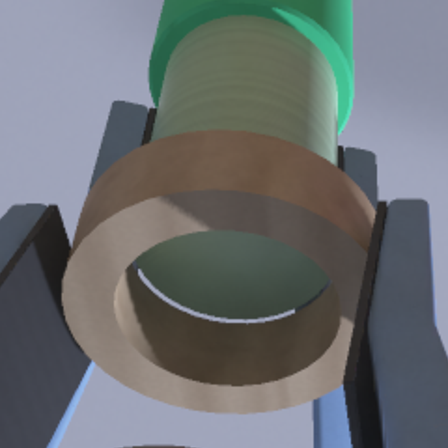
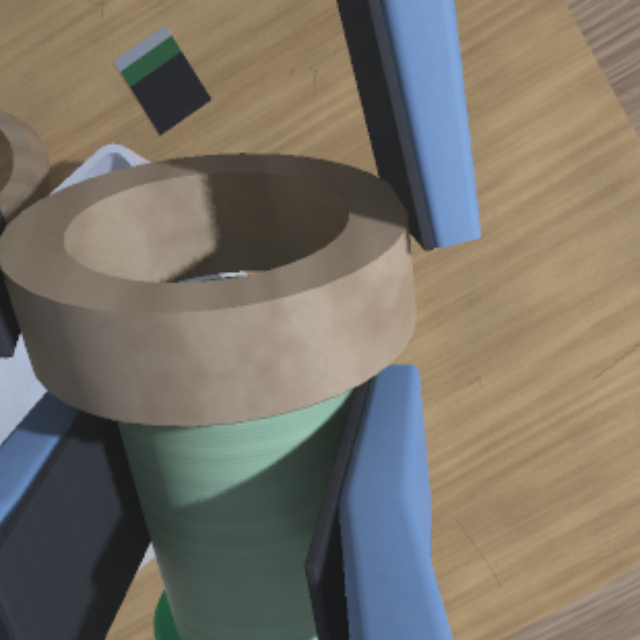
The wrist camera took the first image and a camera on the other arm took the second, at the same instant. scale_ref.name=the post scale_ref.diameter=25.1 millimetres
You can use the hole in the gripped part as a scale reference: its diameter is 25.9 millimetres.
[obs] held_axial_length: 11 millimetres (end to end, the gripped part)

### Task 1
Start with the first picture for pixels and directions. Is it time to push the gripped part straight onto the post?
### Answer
Yes. It's lined up and straight, so guide it straight on.
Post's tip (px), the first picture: [236, 249]
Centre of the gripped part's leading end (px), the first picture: [236, 251]
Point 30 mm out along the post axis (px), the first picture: [216, 440]
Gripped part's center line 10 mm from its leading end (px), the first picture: [230, 307]
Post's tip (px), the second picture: [230, 330]
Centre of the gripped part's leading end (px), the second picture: [230, 327]
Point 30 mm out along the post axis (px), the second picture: [166, 11]
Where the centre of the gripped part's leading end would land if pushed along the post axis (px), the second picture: [230, 330]
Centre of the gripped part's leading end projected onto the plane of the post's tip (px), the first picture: [236, 249]
